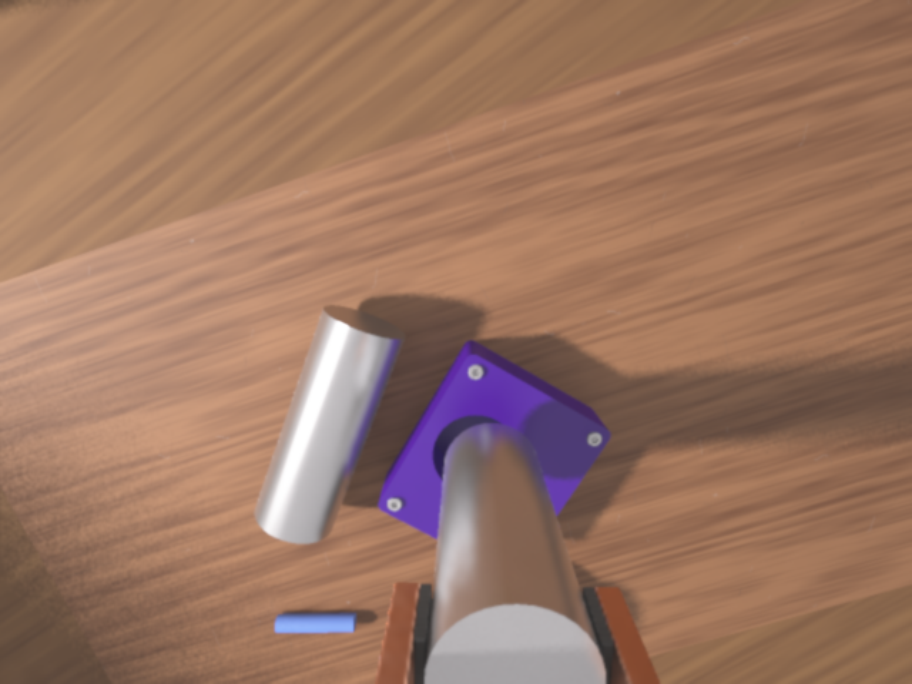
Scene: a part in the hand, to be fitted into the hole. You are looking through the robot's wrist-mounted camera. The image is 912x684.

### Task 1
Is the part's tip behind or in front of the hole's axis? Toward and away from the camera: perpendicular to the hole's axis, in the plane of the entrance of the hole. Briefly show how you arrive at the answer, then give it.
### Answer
Tip at [491, 467], hole at [475, 455]
Gap along the axis ≈ 20.4 mm
Pushed straight in, it lands at [487, 443]
Its miss has a component of 10.8 px toward the viewer
Scale that way ≈ 2.46 px/mm
Offset = 10.8 / 2.46 = 4.4 mm
Final answer: In front

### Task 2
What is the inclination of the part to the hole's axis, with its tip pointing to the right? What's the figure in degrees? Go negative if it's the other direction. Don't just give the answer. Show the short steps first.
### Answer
Tip at [491, 467]
50 mm back along its center line: [501, 557]
If it were straight, that would be at [505, 559]
The difference has a component of 4.3 px to the left
At about 4.08 px/mm, that's 4.3 / 4.08 = 1.1 mm
Its rear end leans asin(1.1 / 50) = 1° that way, so its tip points to the right
Final answer: 1
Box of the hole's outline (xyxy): [432, 415, 517, 494]
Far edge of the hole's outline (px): [480, 494]
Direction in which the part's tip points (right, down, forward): [0.02, -0.20, 0.98]
